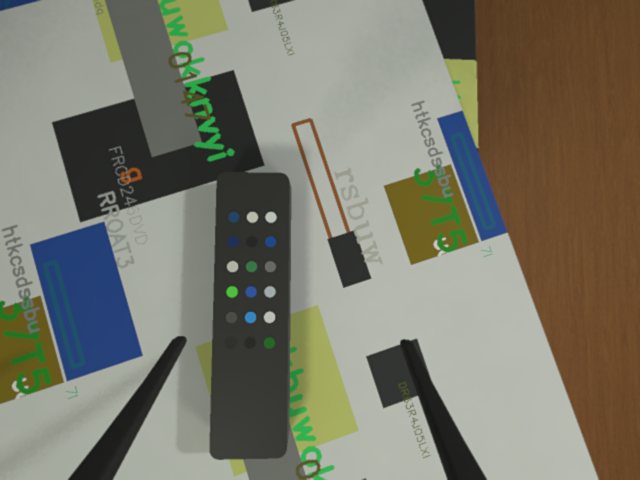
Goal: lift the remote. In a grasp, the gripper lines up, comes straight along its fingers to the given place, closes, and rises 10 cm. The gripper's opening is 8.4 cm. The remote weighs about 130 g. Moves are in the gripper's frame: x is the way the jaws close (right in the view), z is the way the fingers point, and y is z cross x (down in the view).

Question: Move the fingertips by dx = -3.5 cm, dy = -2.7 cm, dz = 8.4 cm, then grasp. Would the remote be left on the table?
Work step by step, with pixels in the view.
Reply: Open fingertips: [178, 201] and [314, 205]
Their height above the table: 2.7 cm
Way in: clear.
Between the pads: nothing. They close 0.8 cm short of it.
Answer: Yes

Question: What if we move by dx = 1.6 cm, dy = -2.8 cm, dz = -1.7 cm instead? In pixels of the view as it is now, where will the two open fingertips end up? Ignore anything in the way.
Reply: [199, 314] and [481, 318]

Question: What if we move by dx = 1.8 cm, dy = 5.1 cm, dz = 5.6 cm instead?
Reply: [264, 331] and [391, 333]

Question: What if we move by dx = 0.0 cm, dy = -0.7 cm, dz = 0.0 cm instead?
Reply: [183, 324] and [403, 328]
